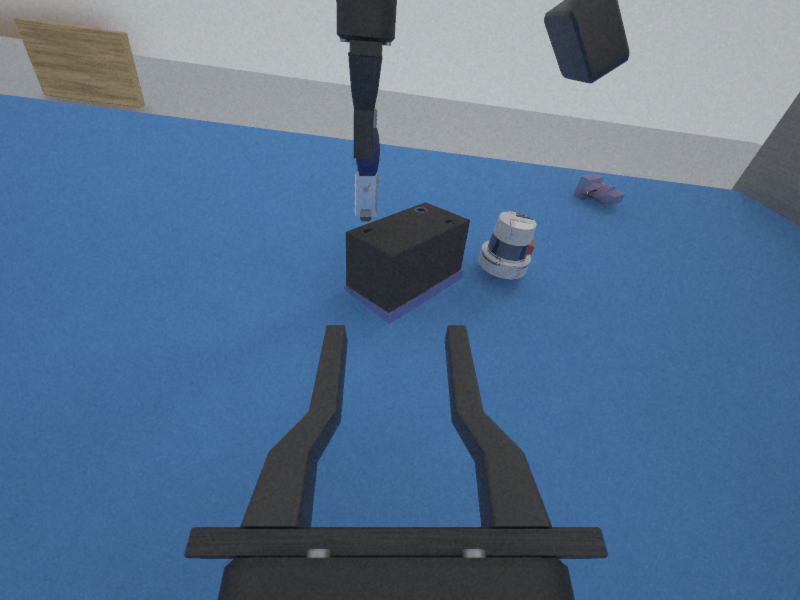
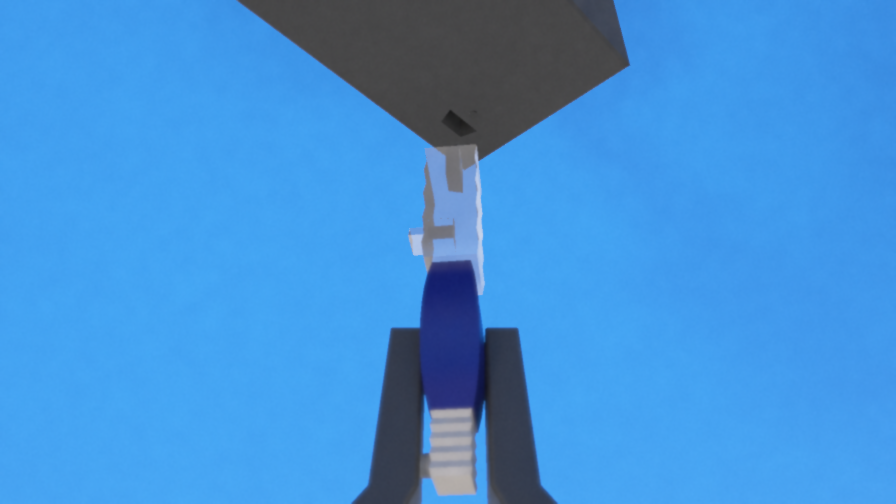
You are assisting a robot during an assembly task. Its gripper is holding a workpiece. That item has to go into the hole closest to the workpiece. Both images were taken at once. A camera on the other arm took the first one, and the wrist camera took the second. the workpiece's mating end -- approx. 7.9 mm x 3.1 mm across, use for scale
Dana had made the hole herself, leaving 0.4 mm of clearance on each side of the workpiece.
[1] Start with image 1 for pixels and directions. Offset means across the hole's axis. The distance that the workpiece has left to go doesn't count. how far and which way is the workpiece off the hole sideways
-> 1.8 mm left
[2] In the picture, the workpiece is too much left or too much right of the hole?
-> Too much left
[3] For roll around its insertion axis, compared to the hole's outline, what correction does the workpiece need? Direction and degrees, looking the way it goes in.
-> Counterclockwise 37°
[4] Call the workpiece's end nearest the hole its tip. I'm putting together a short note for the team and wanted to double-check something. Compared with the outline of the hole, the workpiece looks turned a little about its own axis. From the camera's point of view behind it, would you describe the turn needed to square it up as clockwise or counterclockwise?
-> Counterclockwise
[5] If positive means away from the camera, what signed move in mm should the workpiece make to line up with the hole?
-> -0.8 mm
